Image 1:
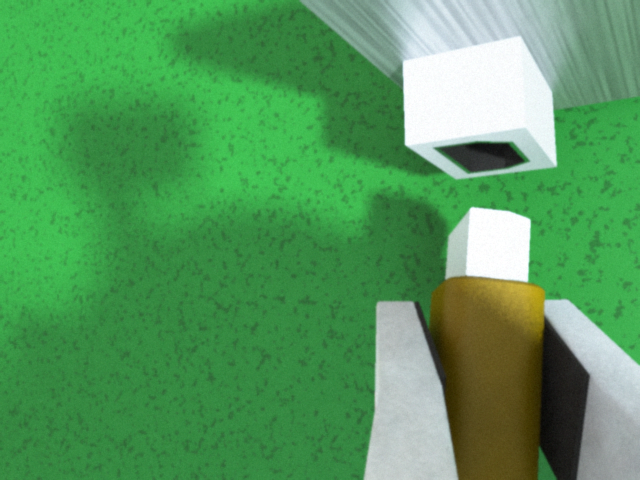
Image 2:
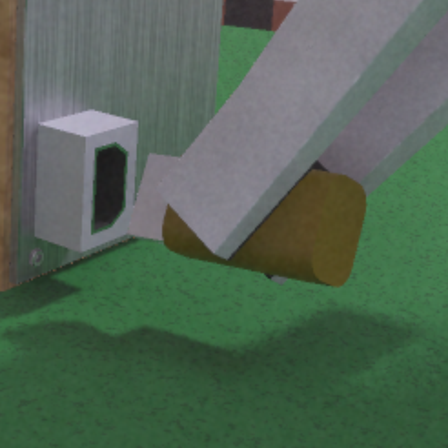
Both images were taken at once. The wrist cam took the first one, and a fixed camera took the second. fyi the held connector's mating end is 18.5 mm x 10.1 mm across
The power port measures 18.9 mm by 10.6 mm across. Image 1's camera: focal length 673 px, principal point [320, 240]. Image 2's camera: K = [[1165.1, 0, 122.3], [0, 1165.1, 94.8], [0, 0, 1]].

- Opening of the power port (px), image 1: [486, 156]
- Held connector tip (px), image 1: [488, 225]
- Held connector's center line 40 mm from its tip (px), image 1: [474, 470]
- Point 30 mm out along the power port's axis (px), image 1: [494, 332]
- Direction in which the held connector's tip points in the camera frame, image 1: [0.11, -0.97, 0.23]
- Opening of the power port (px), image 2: [109, 186]
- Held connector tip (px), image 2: [151, 199]
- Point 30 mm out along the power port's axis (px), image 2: [218, 218]
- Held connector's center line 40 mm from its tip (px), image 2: [301, 224]
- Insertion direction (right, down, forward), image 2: [-0.78, -0.19, 0.59]
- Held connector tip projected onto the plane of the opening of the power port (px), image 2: [109, 186]
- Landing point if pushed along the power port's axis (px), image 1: [485, 157]
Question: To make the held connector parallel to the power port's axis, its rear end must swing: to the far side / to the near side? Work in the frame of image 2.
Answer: Far side
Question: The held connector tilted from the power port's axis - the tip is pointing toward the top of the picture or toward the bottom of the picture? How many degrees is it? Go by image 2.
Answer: Down, 5.5°
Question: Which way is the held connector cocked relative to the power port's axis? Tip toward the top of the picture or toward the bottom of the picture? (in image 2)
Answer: Down
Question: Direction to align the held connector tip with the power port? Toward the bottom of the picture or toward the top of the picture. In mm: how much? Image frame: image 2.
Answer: Up, 0.2 mm
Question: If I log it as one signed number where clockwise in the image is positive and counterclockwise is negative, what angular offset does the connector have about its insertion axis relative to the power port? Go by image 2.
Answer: 28.3°
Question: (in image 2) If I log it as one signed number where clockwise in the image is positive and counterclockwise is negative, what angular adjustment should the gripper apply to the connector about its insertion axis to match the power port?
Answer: -28.3°
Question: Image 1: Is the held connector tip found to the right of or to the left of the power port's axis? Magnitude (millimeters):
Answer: Left, 0.1 mm
